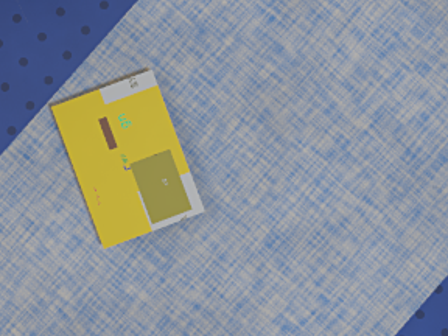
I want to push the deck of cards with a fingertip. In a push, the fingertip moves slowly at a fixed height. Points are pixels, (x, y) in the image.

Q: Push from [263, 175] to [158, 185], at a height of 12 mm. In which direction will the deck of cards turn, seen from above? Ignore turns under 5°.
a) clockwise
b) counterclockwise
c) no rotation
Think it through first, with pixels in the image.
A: In the image, it goes mostly left.
The center of mass is at [128, 158].
The push's line passes below the center of mass.
Pushing left, below the center of mass, turns it clockwise.
Answer: a
